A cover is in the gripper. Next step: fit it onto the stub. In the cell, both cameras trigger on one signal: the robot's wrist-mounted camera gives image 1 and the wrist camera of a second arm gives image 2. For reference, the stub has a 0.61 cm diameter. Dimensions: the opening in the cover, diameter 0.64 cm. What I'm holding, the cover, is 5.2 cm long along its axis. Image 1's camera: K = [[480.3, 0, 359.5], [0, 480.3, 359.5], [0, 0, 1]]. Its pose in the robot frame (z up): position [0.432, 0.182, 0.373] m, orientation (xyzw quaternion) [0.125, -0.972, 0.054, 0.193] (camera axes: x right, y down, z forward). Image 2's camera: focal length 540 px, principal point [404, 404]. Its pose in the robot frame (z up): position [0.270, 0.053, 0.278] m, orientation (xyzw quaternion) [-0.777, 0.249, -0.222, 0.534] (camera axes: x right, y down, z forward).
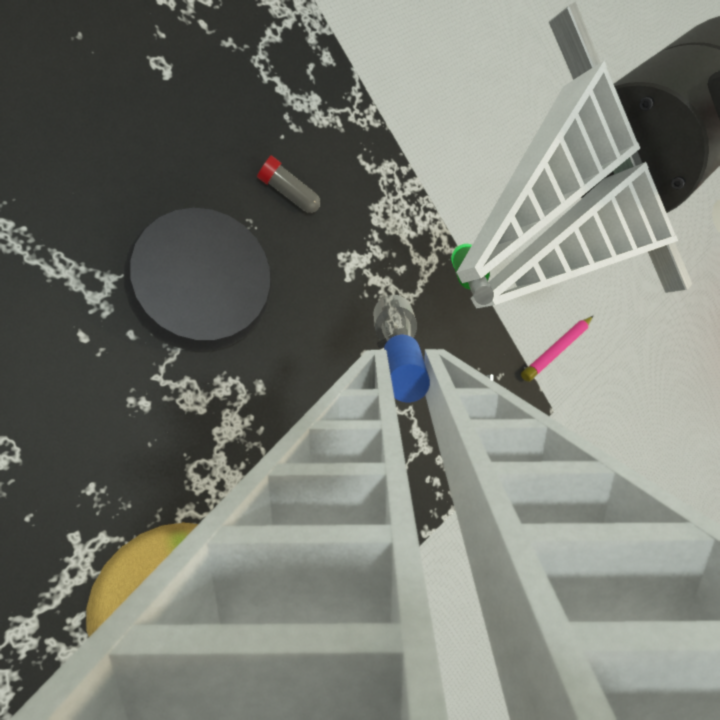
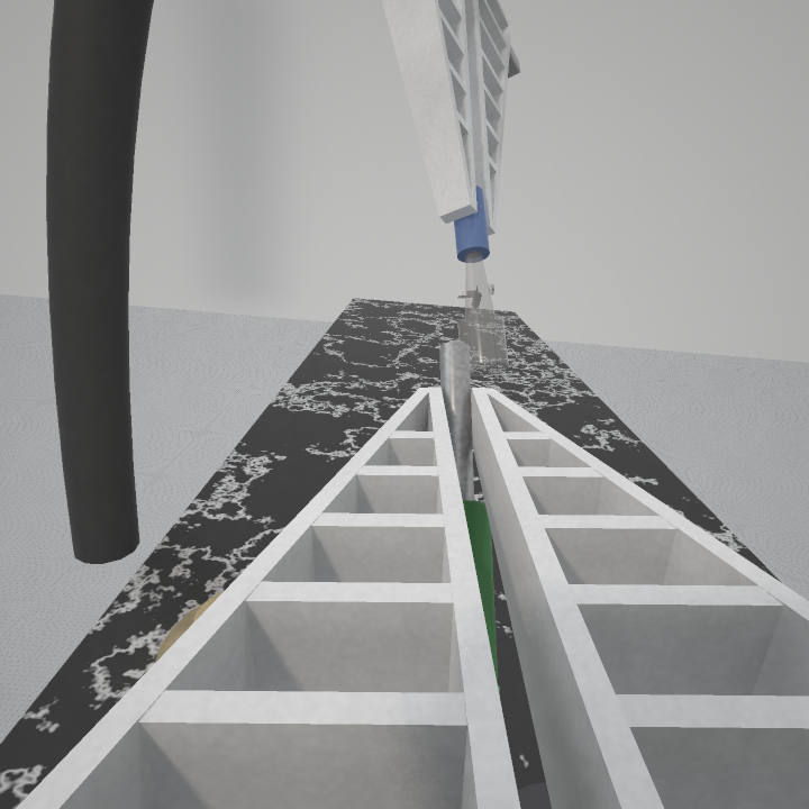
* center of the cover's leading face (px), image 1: [392, 313]
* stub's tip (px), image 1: [484, 295]
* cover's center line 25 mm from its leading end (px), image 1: [399, 340]
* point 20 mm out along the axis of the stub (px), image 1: [492, 313]
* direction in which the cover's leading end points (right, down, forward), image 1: [0.00, -0.38, 0.93]
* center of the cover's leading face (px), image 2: [485, 370]
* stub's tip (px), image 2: [454, 347]
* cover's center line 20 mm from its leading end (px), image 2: [478, 298]
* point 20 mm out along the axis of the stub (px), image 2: [452, 265]
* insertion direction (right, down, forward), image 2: [-0.01, 0.95, -0.33]
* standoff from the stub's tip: 6.0 mm
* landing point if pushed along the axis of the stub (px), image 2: [486, 392]
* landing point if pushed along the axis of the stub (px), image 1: [394, 308]

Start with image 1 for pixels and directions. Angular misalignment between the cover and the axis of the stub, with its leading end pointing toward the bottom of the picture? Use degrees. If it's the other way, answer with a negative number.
-1

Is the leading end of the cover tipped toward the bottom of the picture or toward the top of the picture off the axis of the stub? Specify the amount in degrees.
1 degree up

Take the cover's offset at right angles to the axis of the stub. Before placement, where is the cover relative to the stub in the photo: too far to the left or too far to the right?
It's too far to the left.

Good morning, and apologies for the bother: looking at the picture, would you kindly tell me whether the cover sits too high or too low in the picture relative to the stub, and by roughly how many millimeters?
Too low, by 5.0 mm

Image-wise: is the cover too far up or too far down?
Too far down

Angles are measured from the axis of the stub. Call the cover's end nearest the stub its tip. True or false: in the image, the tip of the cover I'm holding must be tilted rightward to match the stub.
True

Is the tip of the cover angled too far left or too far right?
Too far left

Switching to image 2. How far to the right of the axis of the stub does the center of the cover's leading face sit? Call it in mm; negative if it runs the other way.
+6.9

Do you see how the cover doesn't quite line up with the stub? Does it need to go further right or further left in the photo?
It needs to go further left.

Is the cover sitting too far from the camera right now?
Yes
